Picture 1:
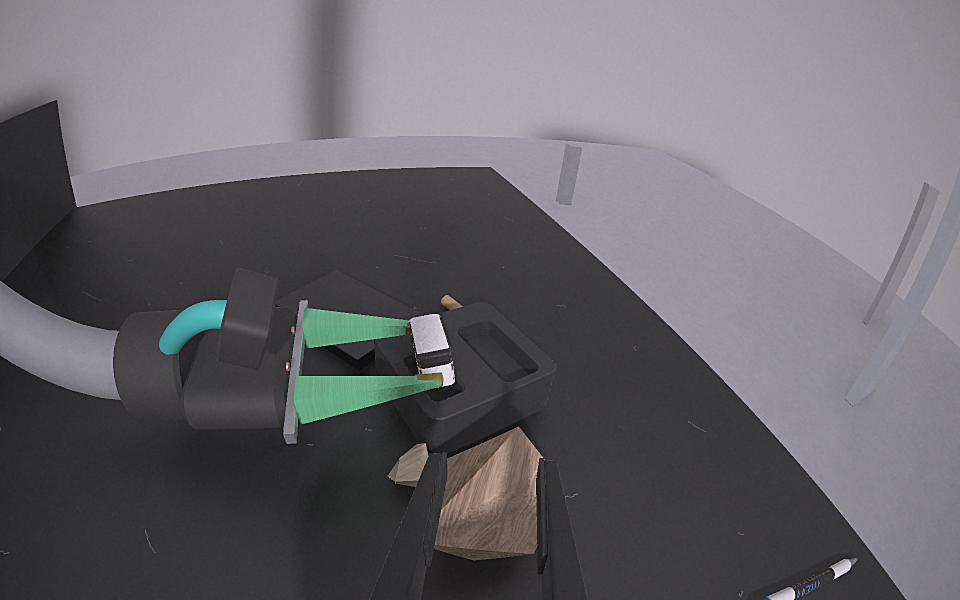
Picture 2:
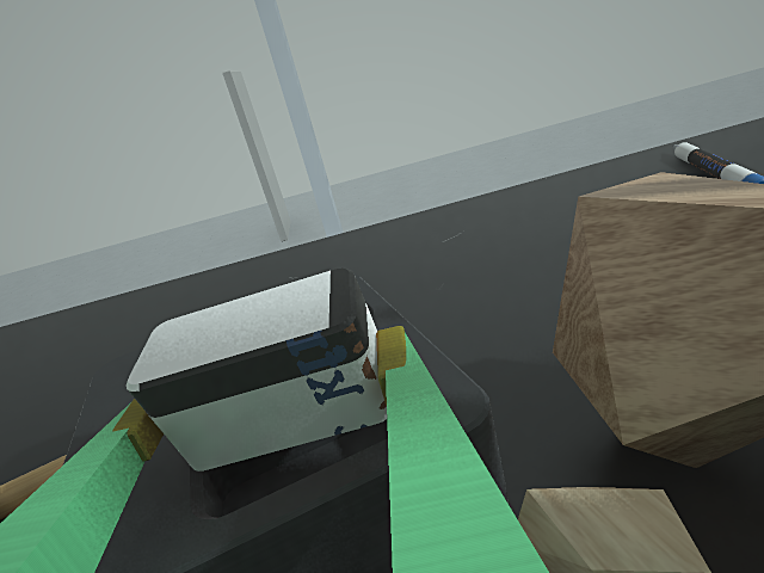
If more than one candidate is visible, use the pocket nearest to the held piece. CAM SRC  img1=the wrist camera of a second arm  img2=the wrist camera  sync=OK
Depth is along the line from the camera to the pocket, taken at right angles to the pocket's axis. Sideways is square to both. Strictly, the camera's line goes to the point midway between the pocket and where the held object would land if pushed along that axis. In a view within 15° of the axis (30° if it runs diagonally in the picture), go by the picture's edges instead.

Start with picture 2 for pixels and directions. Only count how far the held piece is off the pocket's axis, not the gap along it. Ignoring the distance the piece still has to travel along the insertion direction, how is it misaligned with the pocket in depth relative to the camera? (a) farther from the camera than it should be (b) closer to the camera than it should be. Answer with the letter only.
a

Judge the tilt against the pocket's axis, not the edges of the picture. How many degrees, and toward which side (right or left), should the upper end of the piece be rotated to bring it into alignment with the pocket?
6.5° to the right

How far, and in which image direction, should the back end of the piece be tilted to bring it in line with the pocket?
6.5° to the right

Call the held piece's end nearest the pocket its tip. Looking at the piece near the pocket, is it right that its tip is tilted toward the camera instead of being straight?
No

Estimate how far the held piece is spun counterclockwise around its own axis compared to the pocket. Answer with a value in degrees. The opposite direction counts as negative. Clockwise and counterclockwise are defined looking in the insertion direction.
-19.6
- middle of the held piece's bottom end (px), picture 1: (433, 365)
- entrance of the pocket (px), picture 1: (431, 372)
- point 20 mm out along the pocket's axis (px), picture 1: (433, 349)
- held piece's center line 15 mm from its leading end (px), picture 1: (430, 347)
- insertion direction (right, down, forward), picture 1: [-0.10, 0.83, 0.55]
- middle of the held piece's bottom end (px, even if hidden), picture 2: (294, 411)
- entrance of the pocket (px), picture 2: (304, 431)
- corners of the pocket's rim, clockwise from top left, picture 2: (198, 446), (382, 366), (420, 415), (201, 518)
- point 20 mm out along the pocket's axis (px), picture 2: (275, 356)
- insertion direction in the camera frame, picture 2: [0.24, 0.88, 0.41]
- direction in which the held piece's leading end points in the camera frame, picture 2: [0.29, 0.79, 0.53]
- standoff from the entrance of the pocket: 5 mm
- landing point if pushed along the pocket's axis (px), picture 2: (301, 428)
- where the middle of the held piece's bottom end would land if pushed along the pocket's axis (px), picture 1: (433, 371)
